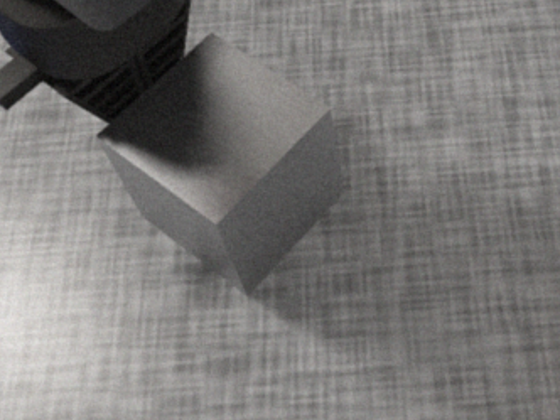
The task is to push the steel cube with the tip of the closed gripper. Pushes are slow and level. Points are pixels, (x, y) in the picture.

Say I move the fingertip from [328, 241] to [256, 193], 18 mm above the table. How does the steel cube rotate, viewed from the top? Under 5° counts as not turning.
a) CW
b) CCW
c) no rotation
c
